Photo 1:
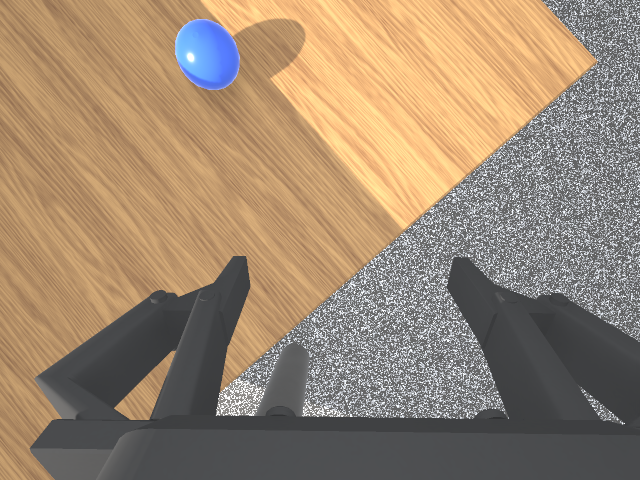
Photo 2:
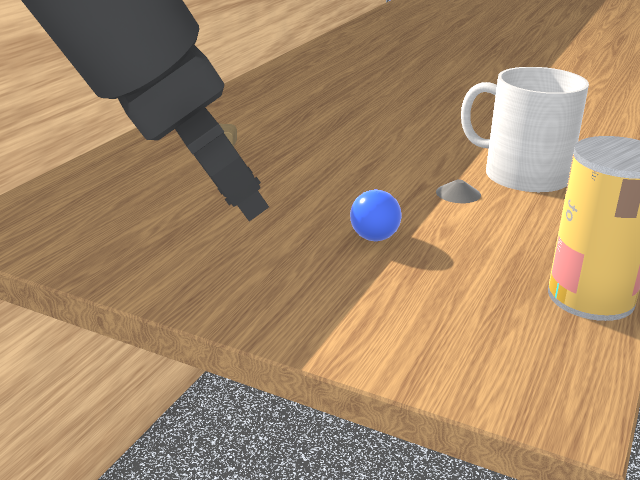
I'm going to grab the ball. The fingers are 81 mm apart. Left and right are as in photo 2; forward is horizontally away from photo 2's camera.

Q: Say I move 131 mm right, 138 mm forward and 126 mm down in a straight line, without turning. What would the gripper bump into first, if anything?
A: The ball
